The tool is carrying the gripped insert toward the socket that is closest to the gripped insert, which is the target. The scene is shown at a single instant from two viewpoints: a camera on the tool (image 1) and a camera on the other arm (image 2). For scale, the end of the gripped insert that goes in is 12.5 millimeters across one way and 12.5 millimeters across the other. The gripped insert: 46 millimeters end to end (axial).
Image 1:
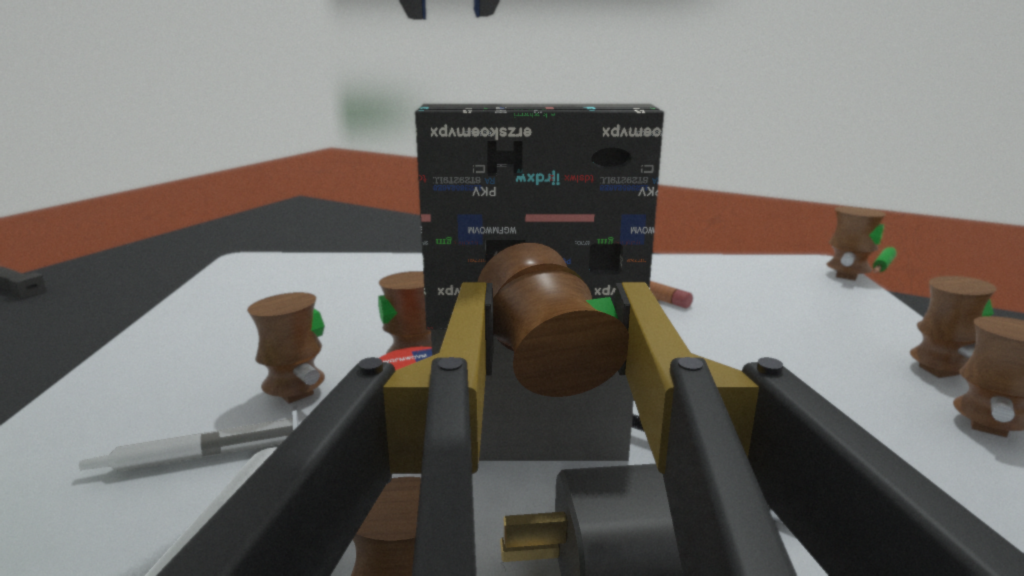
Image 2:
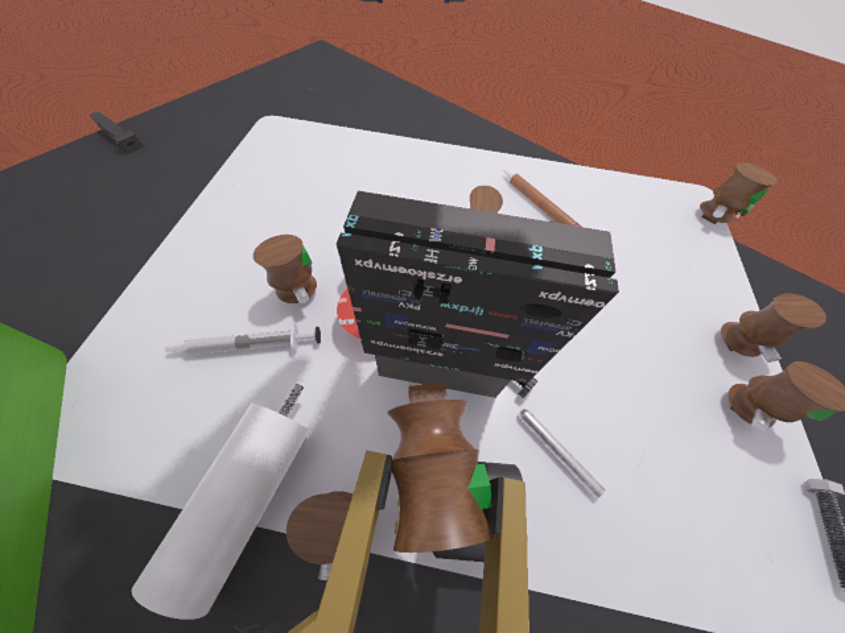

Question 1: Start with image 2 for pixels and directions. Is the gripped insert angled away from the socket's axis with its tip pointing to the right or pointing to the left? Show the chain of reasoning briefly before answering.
Tip at [425, 388]
30 mm back along its center line: [436, 482]
If it were straight, that would be at [409, 480]
The difference has a component of 28.0 px to the right
At about 3.2 px/mm, that's 28.0 / 3.2 = 8.8 mm
Its tail end leans asin(8.8 / 30) = 17° that way, so its tip points to the left
Answer: left

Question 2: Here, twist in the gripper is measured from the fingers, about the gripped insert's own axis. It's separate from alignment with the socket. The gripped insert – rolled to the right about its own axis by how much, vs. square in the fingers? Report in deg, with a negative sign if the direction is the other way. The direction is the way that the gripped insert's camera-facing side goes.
1

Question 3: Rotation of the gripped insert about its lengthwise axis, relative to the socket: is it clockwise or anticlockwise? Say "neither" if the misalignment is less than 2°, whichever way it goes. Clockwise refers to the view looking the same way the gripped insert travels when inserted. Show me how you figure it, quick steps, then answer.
Across its tip, its midline runs from [408, 390] to [442, 386]
Matched to the socket, that would run from [408, 390] to [442, 386]
So it's rolled about 0°
Answer: neither

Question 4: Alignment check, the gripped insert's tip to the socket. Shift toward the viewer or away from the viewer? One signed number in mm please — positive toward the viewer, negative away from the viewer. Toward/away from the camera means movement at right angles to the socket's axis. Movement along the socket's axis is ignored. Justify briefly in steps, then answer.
Image 2: tip at [425, 388], socket at [425, 339]
Image 1: tip at [516, 277], socket at [505, 259]
Let g be the gap along the axis, d the offset away from image 2's camera, and s the offset to the right in image 2
s ≈ 3.4 mm
In image 2 it looks 17.0 mm out along the axis: 0.9 g + 0.44 d - 0.01 s = 17.0
In image 1 it looks 5.3 mm out along the axis: 0.33 g + 0.94 d - 0.02 s = 5.3
Solving: g = 19.5 mm, d = -1.1 mm
Answer: -1.1

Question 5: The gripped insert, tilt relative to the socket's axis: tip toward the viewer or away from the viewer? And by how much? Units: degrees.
4° toward

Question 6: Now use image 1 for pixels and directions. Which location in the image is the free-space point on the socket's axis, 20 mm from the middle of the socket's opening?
[504, 281]

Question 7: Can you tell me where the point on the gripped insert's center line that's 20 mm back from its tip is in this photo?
[538, 306]

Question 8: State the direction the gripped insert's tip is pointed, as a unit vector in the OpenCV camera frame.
[-0.29, -0.42, 0.86]

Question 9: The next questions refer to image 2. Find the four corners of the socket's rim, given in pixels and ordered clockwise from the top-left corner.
[408, 328], [443, 334], [440, 349], [408, 343]

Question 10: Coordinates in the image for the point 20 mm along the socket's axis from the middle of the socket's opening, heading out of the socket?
[415, 388]

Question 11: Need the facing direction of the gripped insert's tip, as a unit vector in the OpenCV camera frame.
[-0.11, -0.90, 0.43]

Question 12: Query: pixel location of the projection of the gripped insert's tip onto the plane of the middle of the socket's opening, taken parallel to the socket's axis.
[434, 339]

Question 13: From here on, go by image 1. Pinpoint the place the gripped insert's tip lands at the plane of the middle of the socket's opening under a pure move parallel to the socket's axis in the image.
[516, 256]

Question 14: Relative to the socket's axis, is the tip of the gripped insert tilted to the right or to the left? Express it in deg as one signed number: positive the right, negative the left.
-17

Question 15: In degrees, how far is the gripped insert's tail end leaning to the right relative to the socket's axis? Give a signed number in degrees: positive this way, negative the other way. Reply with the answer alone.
17
